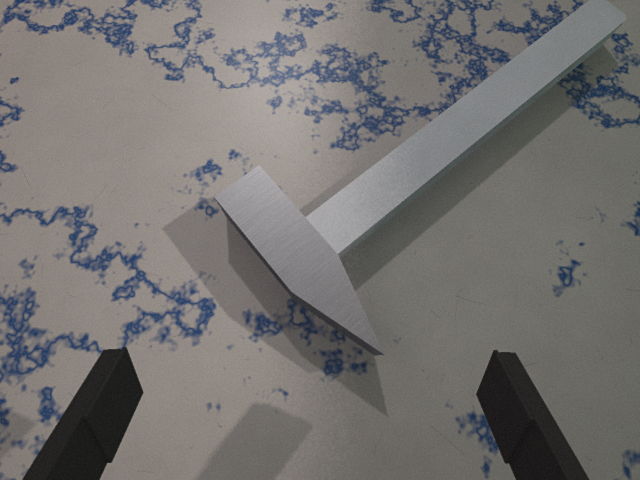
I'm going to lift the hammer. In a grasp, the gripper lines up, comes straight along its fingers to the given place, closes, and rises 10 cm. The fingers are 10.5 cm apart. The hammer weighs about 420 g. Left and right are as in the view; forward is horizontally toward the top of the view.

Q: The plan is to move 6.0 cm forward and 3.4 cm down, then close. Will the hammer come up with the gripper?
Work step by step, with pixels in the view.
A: Open fingertips: [193, 221] and [432, 224]
Their height above the table: 2.2 cm
Way in: clear.
The fingers overlap it by 1.6 cm from their tips.
They meet a corner or a slope.
That's too steep for friction to hold.
Answer: No.

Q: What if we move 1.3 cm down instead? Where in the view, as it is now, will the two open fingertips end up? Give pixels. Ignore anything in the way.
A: [154, 369] and [466, 371]

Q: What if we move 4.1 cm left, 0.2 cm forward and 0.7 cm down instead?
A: [17, 362] and [348, 365]

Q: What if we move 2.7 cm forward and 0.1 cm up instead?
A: [148, 279] and [473, 282]

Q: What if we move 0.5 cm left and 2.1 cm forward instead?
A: [131, 299] and [460, 302]
